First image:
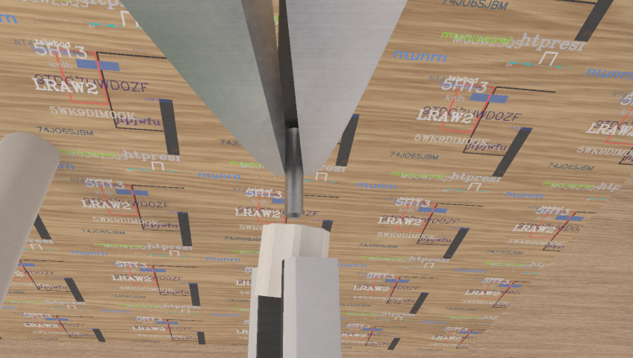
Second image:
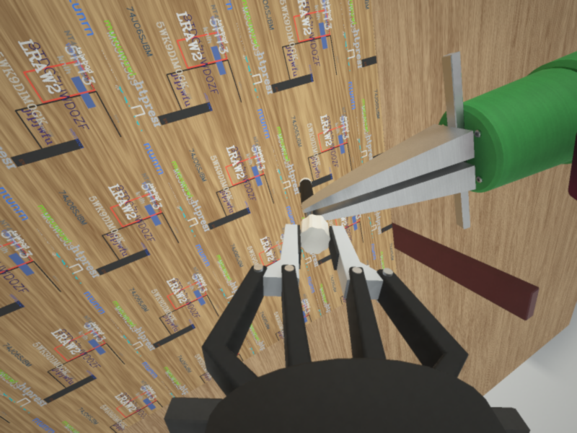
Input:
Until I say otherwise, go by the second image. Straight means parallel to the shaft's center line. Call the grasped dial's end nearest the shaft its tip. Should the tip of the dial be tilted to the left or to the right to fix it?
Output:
The tip should be tilted to the left.

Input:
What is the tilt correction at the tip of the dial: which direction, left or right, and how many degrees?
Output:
Left, 3°

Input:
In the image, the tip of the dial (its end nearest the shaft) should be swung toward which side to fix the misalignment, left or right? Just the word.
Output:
left

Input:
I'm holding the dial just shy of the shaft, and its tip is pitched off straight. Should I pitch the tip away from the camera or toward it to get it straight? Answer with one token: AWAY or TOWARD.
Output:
TOWARD

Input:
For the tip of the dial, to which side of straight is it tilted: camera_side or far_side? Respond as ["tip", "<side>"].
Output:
["tip", "far_side"]

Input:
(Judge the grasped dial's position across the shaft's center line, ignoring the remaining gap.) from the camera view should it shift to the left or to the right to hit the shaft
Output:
to the left

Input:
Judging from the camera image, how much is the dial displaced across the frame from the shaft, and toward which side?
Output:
2.0 mm toward the right
